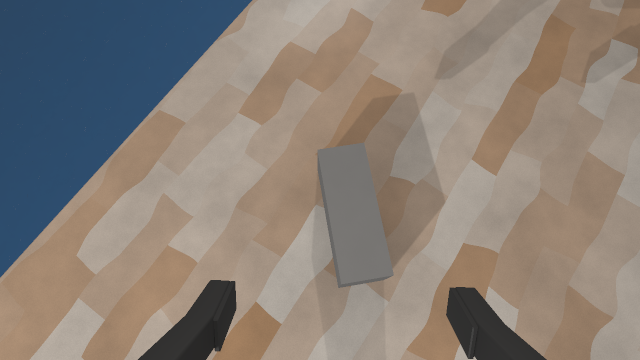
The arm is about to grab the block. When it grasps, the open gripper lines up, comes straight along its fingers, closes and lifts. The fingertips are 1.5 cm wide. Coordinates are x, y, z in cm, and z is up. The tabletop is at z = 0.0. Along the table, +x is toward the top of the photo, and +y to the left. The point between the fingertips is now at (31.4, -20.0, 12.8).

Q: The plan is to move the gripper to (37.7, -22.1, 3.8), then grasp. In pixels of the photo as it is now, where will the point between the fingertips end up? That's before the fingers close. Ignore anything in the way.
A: (361, 212)

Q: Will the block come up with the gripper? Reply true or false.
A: true
